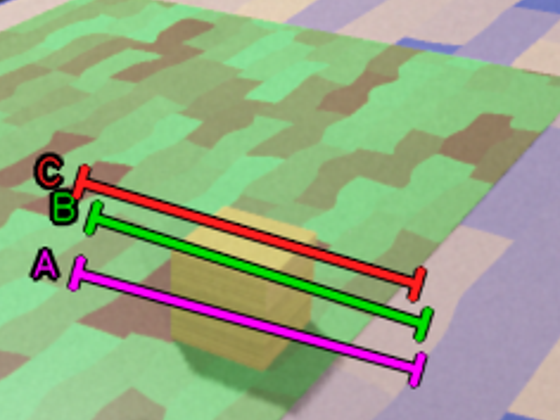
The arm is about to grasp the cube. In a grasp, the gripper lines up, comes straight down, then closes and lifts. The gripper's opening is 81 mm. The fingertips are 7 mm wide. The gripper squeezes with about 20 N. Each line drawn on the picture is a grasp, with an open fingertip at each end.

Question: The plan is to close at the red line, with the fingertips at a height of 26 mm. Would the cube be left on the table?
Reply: Yes.
